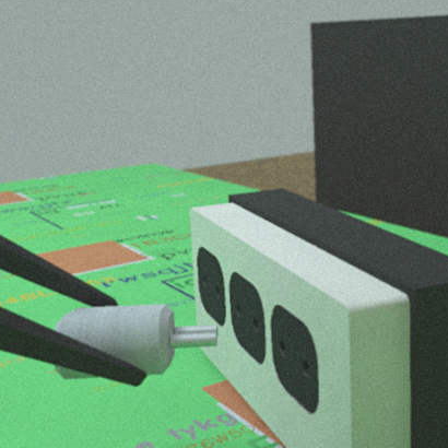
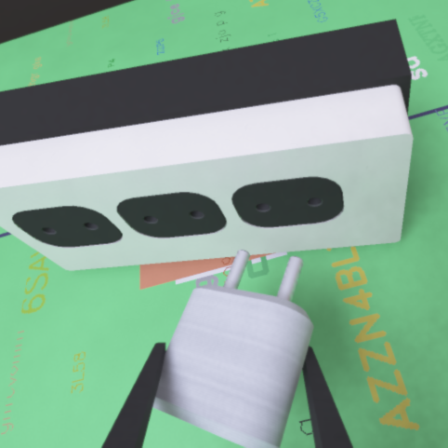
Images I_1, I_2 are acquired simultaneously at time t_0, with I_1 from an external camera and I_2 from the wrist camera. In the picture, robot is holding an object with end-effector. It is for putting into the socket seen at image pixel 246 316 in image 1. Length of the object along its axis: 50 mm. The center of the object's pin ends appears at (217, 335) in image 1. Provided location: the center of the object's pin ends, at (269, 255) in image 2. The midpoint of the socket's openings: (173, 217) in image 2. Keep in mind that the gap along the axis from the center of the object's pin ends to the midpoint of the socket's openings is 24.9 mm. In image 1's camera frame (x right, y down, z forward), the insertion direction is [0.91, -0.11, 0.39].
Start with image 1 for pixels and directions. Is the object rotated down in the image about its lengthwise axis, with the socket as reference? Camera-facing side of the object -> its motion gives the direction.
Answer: No
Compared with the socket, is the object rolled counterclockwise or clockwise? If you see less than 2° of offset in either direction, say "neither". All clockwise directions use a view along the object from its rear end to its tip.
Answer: Counterclockwise
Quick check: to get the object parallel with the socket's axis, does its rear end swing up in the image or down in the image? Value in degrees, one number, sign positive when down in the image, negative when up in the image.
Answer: 8
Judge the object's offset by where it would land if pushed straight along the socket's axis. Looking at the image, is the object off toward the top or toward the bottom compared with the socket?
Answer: It's off toward the bottom of the image.
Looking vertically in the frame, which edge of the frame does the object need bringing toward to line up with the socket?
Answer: The top edge
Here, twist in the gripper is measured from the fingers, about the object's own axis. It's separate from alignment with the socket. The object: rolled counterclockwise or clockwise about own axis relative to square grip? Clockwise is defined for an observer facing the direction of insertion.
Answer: Counterclockwise
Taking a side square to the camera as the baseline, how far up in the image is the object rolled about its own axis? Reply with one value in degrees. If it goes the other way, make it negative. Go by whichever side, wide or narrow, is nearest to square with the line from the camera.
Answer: -8
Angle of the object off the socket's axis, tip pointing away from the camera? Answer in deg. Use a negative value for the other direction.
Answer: -17
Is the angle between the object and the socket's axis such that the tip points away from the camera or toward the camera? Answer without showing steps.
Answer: Toward
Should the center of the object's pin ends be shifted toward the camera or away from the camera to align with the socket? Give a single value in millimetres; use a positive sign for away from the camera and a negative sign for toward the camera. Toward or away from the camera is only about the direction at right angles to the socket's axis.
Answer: 42
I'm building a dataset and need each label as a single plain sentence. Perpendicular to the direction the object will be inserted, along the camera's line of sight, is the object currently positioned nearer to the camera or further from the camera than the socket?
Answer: It is positioned nearer to the camera.
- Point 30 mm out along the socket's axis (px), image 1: (172, 330)
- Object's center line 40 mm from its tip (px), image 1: (94, 341)
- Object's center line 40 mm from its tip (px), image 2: (220, 389)
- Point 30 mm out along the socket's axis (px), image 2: (161, 292)
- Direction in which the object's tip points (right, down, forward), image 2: [0.33, -0.81, 0.48]
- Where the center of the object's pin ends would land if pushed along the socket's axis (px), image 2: (269, 189)
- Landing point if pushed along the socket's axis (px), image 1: (286, 321)
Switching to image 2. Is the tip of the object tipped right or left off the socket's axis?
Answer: Right
